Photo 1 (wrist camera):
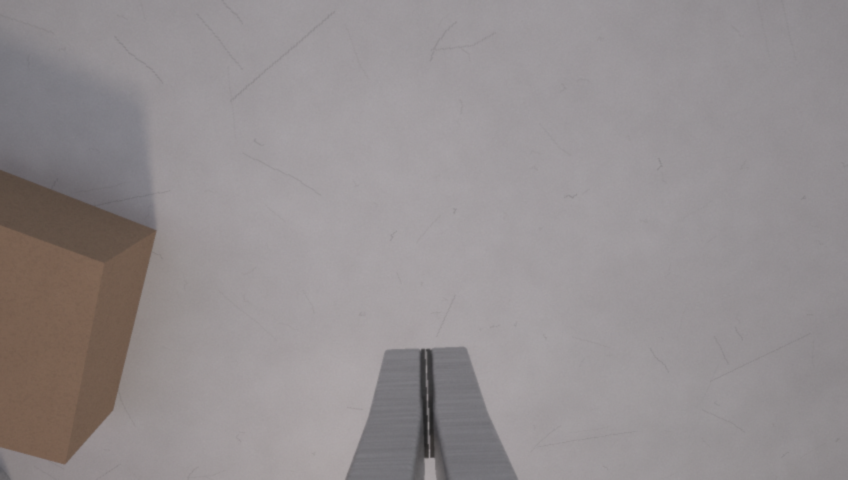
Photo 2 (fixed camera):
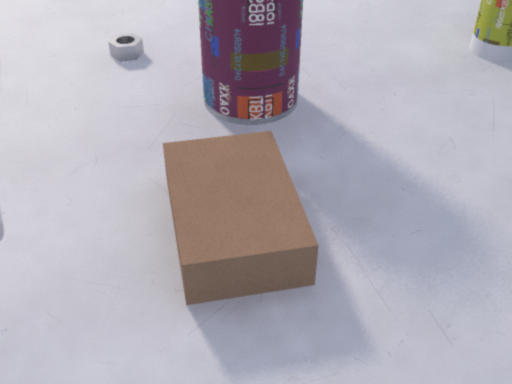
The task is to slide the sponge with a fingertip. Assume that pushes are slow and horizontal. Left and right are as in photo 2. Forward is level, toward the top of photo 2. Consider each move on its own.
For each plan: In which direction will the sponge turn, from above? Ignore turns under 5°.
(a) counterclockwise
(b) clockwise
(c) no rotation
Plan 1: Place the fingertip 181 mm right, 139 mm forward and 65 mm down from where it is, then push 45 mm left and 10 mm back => a
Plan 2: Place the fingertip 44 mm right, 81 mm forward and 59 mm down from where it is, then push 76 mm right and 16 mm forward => a
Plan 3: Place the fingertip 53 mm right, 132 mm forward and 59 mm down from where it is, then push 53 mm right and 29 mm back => a
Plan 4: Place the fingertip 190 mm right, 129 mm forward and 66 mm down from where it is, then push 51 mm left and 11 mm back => c
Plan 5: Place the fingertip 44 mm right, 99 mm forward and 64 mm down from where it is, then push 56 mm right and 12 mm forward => c
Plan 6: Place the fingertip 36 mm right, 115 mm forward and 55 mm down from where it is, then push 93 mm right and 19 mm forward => b
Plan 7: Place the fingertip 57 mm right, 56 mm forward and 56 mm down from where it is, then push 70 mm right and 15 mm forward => a
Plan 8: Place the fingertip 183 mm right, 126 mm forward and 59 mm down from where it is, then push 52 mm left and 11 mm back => c
